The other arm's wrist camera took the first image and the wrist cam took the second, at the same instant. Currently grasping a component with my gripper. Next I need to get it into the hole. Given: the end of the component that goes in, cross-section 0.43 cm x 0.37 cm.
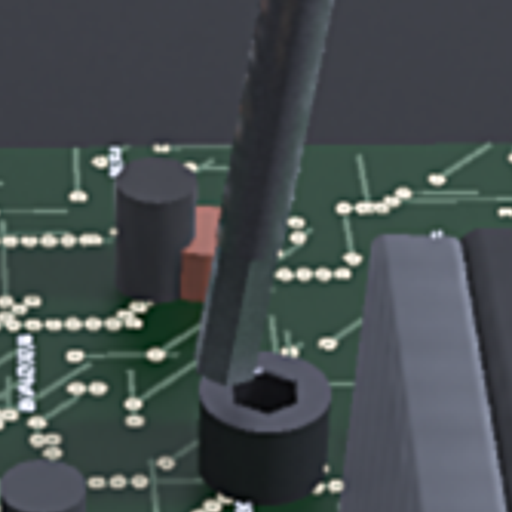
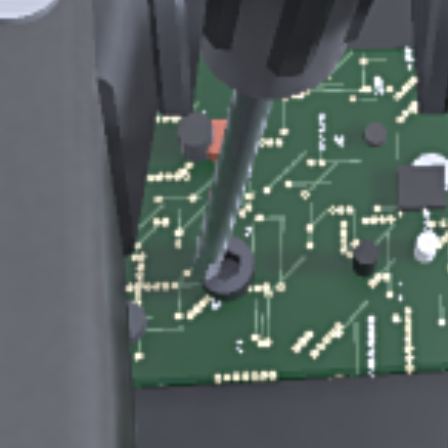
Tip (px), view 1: (223, 369)
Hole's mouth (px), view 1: (265, 391)
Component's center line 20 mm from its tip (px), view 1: (275, 105)
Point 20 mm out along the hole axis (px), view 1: (277, 130)
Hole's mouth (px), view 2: (225, 264)
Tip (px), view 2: (205, 267)
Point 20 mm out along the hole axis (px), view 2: (219, 228)
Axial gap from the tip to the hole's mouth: 2.4 mm
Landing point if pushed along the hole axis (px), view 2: (206, 270)
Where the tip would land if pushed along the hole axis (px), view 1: (222, 400)
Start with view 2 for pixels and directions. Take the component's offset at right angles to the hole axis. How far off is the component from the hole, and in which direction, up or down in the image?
1.1 mm down
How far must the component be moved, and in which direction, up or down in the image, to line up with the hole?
1.1 mm up
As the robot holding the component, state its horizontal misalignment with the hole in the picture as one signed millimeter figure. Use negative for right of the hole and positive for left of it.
+2.8 mm
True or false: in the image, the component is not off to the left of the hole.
False
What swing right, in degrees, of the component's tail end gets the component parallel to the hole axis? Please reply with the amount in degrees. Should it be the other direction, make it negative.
-8
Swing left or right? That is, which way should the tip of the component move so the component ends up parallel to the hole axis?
Right
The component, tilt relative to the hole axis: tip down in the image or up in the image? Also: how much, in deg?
Down, 1°
